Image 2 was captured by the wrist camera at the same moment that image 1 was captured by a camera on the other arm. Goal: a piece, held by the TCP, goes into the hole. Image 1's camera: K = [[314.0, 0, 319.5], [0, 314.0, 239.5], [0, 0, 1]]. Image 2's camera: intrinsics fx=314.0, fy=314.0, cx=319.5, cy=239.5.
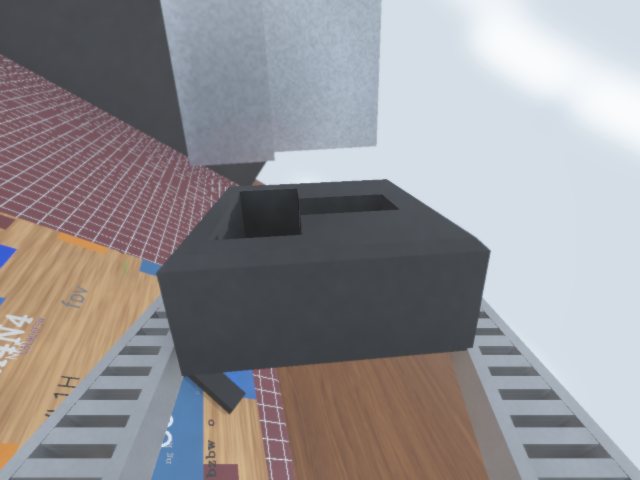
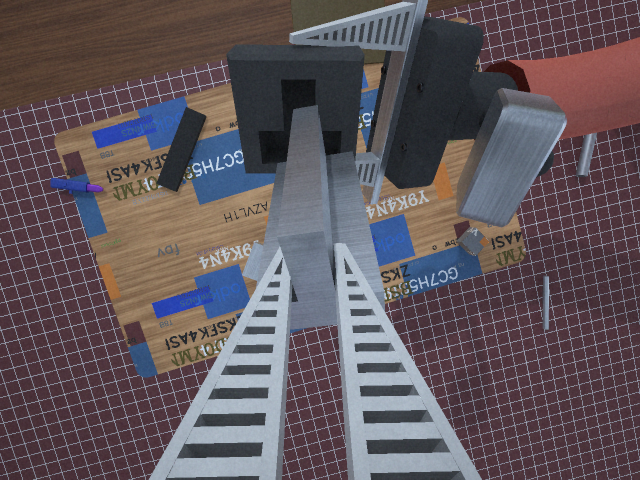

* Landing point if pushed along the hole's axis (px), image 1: [293, 213]
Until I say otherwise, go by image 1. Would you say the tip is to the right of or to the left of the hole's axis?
Left
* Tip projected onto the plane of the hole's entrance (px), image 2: [312, 134]
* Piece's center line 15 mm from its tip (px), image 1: [284, 75]
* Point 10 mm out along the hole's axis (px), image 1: [308, 167]
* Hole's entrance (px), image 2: [299, 125]
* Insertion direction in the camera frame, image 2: [-0.02, -0.65, 0.76]
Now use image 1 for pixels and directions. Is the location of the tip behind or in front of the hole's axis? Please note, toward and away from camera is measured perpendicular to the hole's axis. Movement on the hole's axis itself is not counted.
In front
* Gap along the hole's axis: 15.6 mm
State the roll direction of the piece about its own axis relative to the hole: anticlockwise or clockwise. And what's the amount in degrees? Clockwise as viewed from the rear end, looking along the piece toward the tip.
Anticlockwise, 10 degrees
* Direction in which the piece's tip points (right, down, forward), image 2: [-0.02, -0.65, 0.76]
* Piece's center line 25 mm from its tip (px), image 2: [312, 171]
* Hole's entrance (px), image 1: [310, 205]
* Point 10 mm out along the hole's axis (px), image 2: [299, 133]
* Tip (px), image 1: [288, 148]
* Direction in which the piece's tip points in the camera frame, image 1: [0.03, 0.93, 0.37]
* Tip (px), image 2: [312, 146]
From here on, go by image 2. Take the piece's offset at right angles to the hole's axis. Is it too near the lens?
No
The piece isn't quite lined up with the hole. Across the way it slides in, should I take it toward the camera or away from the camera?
toward
